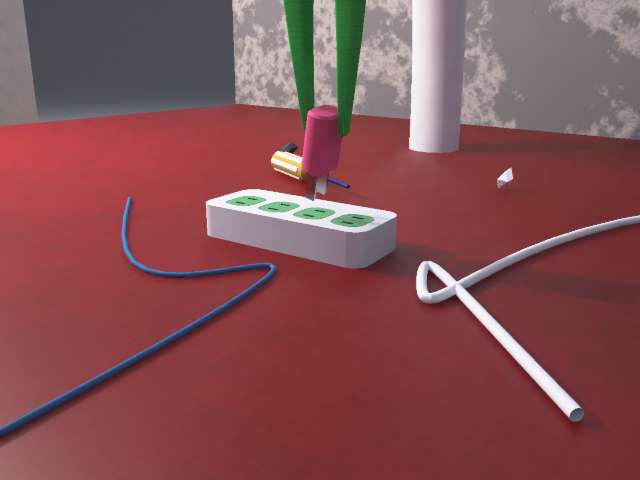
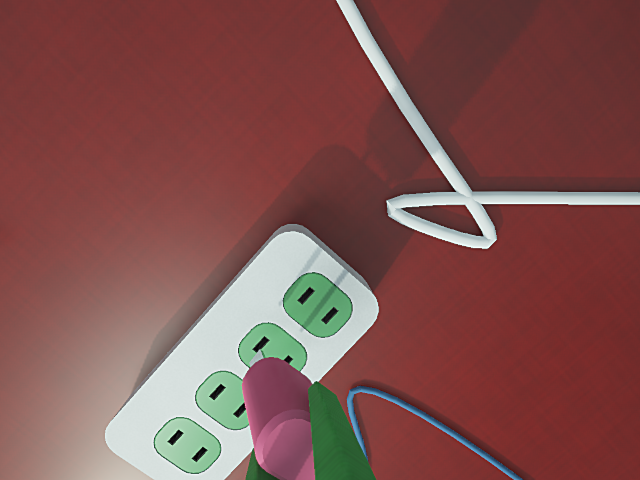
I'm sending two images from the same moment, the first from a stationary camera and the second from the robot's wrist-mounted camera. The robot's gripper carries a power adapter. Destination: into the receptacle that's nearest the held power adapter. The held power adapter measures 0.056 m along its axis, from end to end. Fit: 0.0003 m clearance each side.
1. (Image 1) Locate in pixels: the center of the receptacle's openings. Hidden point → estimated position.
[314, 213]

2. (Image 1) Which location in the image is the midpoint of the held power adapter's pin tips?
[315, 196]

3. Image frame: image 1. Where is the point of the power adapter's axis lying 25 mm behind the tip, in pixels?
[320, 159]

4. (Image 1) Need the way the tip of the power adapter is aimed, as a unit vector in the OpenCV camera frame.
[-0.13, 0.86, 0.49]

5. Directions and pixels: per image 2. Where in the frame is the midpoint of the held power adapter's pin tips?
[269, 365]

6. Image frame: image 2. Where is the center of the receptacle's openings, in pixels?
[272, 354]

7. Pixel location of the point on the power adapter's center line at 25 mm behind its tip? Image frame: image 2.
[281, 396]

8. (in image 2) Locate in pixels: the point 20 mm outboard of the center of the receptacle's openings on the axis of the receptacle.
[269, 380]

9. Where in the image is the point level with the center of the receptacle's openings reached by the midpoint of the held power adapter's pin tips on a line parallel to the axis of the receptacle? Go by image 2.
[271, 352]

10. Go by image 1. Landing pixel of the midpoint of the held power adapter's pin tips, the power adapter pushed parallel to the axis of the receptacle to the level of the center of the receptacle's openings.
[315, 212]

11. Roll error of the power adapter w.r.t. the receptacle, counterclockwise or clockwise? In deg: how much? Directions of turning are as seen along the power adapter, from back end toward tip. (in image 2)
1 deg counterclockwise

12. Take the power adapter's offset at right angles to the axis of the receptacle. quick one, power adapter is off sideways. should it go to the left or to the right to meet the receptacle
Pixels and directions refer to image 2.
to the right

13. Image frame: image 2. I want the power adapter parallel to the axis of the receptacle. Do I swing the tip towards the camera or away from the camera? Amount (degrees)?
7 deg towards

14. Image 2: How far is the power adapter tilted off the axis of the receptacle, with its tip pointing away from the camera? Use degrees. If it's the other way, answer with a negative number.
7

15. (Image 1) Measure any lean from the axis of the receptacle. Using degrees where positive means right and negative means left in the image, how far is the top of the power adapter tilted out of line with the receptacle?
7°

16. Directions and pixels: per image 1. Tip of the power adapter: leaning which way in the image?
Left
